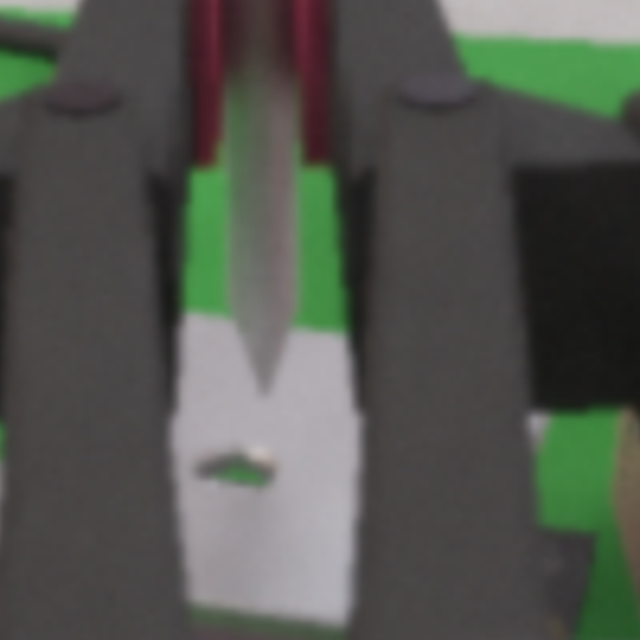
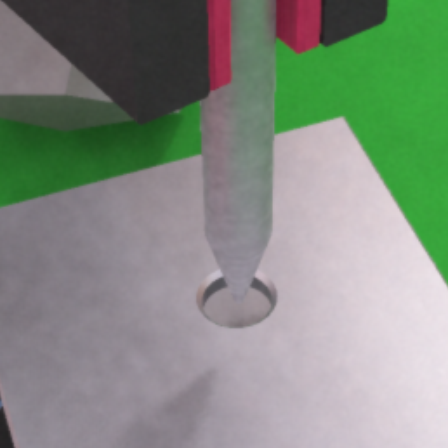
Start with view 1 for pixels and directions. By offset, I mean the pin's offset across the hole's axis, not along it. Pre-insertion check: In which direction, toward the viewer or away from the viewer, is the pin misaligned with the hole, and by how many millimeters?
Away from the viewer, 4.1 mm
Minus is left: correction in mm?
-2.3 mm
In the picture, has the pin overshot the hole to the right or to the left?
It has overshot to the right.
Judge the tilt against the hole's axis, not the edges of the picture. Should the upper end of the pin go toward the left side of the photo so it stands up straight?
No
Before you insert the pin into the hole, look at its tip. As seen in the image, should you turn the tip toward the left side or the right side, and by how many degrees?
The left side, 3 degrees
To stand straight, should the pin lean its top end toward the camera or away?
away
